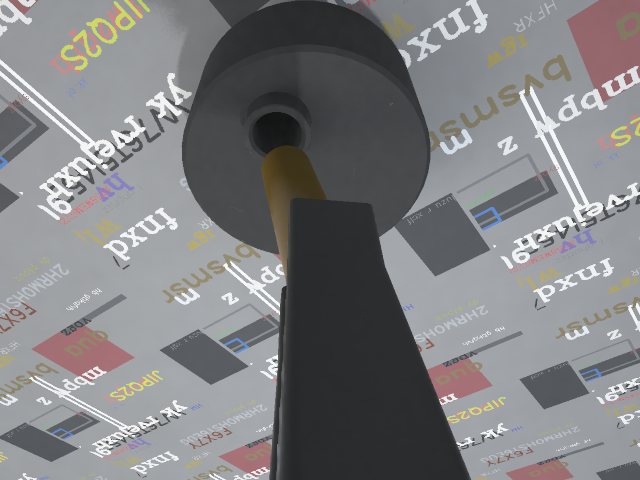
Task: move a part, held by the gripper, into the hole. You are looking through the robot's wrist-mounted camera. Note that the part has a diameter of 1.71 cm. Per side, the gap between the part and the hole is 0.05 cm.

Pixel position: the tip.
(286, 169)
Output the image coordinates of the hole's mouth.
(277, 136)
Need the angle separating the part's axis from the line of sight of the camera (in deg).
22°
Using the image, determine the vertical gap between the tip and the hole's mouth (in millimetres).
14.1 mm
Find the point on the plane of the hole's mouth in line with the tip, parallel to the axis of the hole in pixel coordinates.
(287, 147)
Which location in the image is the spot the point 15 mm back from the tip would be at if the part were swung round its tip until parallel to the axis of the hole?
(285, 195)
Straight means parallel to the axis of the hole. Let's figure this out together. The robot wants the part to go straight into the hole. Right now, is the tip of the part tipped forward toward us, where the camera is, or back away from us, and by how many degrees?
Back away from us, 12 degrees.
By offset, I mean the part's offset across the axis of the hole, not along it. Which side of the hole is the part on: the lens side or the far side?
the far side
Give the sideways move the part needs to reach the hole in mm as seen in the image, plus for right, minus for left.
-3.7 mm
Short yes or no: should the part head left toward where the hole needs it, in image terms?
Yes
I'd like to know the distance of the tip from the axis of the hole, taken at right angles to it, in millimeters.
5.8 mm
